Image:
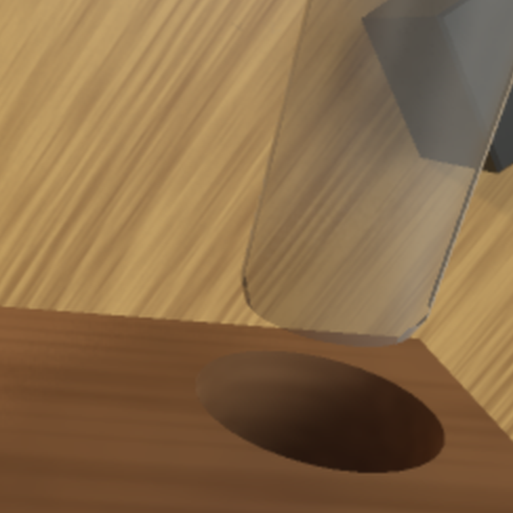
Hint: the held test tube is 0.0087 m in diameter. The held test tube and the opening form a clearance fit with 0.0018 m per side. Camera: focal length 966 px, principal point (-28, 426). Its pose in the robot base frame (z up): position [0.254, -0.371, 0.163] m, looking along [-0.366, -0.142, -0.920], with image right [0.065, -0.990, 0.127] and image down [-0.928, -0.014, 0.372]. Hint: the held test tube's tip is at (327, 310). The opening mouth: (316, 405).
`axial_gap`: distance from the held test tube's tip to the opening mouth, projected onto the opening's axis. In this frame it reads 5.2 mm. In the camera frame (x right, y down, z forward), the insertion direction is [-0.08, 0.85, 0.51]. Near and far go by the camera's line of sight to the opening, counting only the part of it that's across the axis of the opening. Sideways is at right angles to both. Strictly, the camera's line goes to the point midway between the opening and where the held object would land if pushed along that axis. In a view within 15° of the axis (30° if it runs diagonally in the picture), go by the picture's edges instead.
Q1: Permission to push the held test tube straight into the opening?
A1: Yes. It's lined up and straight, so guide it straight in.
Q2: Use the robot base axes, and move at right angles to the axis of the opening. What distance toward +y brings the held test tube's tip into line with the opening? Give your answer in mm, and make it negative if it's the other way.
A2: -1
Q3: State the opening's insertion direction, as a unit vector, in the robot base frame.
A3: [-0.99, 0.00, -0.16]
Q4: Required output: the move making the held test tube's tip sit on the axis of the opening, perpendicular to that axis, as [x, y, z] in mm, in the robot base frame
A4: [0.0, -1.0, 0.0]
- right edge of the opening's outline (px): (444, 439)
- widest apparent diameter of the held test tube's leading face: 171 px
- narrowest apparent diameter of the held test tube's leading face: 59 px
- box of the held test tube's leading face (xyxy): [245, 278, 412, 346]
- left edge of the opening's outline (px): (198, 374)
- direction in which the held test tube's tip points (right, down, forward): [-0.08, 0.85, 0.51]
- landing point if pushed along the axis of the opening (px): (298, 405)
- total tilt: 0°
